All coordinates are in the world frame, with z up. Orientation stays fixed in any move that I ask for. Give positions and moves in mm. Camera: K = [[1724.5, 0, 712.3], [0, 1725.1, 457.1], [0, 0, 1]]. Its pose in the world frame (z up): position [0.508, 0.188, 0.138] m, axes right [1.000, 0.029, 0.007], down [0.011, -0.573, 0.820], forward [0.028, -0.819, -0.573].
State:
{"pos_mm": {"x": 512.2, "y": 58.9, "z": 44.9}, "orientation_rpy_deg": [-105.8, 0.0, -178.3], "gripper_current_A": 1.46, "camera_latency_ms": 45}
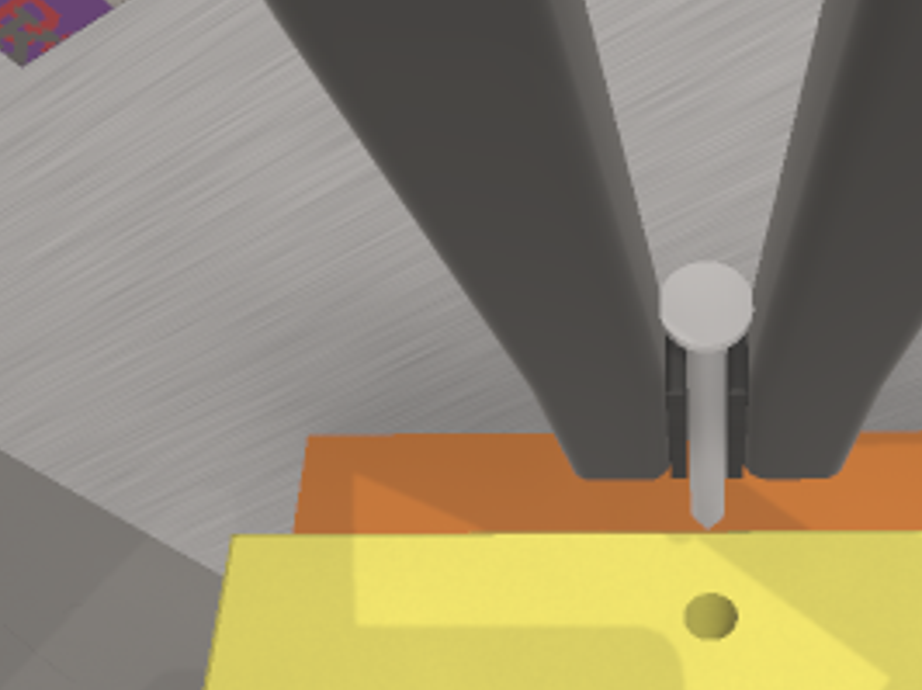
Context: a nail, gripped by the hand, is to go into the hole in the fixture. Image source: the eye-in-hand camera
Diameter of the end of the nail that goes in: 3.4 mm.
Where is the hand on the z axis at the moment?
44.9
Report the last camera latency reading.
45 ms
